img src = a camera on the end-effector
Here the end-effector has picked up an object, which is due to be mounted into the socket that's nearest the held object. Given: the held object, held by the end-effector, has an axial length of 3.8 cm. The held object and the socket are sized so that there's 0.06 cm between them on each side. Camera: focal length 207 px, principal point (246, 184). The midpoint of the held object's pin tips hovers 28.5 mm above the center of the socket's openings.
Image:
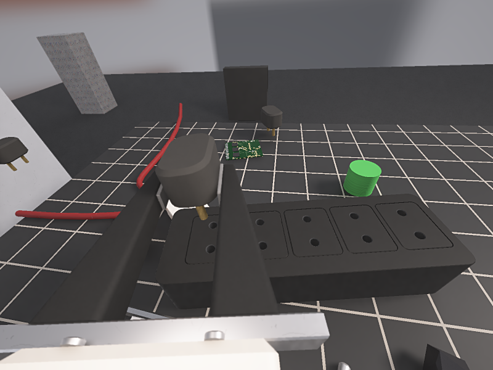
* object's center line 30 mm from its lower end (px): (190, 163)
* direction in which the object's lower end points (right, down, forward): [0.14, 0.77, 0.62]
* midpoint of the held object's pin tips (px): (206, 205)
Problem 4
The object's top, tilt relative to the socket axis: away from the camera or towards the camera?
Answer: away
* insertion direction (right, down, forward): [0.06, 0.75, 0.66]
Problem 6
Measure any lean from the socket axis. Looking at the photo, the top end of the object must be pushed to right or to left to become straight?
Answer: right
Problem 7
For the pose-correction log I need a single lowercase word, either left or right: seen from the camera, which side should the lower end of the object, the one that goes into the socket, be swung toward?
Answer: left
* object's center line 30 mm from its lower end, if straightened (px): (195, 164)
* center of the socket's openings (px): (211, 236)
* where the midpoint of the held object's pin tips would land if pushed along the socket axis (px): (214, 234)
